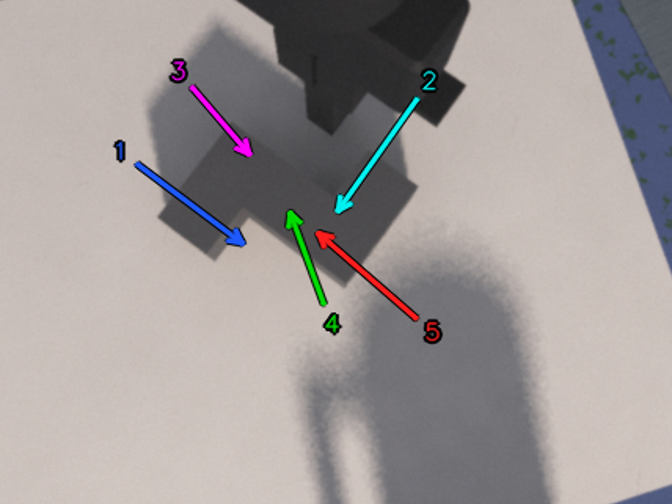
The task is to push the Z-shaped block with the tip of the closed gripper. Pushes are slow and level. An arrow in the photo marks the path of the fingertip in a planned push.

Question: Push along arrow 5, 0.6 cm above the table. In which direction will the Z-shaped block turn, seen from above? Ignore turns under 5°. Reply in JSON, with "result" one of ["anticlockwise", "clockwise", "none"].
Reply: {"result": "none"}
